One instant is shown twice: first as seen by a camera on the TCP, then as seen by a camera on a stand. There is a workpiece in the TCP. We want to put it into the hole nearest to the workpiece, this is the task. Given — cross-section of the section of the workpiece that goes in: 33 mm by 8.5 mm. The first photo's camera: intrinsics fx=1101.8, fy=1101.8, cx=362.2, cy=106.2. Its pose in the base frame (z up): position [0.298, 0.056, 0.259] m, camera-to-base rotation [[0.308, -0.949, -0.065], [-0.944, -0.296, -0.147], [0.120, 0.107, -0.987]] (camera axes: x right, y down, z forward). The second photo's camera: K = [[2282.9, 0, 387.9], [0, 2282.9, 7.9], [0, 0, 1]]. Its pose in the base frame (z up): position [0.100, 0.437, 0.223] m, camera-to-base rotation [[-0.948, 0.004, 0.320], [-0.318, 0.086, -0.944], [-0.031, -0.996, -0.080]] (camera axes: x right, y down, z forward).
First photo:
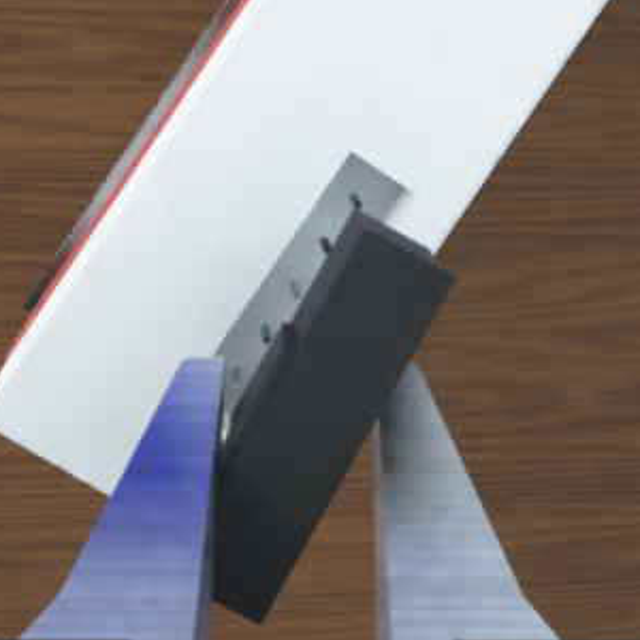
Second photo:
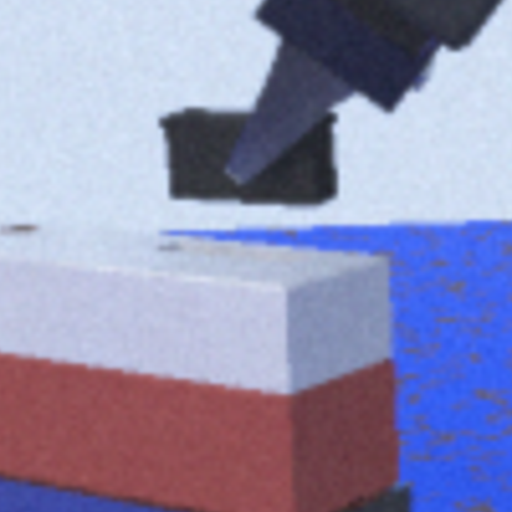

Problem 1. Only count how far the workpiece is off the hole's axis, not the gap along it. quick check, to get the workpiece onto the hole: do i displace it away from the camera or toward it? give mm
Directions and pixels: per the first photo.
toward the camera, 4.5 mm
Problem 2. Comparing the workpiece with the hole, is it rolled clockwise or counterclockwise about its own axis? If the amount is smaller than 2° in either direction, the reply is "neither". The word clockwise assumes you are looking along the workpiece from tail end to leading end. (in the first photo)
counterclockwise
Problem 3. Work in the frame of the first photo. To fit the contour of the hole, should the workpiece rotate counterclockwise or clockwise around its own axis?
clockwise
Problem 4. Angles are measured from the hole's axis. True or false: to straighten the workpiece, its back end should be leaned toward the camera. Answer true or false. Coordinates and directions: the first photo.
false
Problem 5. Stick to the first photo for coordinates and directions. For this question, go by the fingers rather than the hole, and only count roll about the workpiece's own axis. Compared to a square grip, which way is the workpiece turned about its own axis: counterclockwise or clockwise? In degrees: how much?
clockwise, 27.5°
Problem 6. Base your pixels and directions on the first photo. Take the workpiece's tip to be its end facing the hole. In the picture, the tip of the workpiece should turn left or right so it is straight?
left
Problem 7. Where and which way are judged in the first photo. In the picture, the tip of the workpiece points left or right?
right
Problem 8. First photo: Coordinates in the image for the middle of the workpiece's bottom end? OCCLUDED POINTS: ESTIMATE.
(310, 370)
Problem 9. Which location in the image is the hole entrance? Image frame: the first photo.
(298, 299)
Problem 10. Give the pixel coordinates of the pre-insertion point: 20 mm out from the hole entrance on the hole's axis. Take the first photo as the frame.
(311, 361)
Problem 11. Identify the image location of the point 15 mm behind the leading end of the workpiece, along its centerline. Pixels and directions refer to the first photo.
(312, 423)
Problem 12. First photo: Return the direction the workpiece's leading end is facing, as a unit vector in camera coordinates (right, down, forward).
[-0.06, -0.06, 1.00]
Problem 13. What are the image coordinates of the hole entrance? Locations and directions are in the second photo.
(232, 252)
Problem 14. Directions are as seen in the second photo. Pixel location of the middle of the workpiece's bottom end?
(253, 198)
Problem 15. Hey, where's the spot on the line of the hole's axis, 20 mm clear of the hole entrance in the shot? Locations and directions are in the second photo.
(228, 148)
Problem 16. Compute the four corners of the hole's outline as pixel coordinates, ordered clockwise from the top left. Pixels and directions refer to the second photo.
(151, 248), (180, 241), (315, 255), (287, 263)
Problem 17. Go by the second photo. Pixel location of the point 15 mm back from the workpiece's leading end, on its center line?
(247, 121)
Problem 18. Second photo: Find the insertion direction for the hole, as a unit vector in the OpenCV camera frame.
[0.03, 1.00, 0.08]
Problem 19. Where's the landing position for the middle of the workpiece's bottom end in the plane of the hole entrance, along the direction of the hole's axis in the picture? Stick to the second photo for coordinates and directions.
(255, 250)
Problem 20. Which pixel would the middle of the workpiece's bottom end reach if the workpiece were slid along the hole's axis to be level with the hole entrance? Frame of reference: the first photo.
(303, 339)
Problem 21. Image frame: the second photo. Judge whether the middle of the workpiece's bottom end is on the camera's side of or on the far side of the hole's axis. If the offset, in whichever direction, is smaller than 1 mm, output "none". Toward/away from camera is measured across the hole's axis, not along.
none
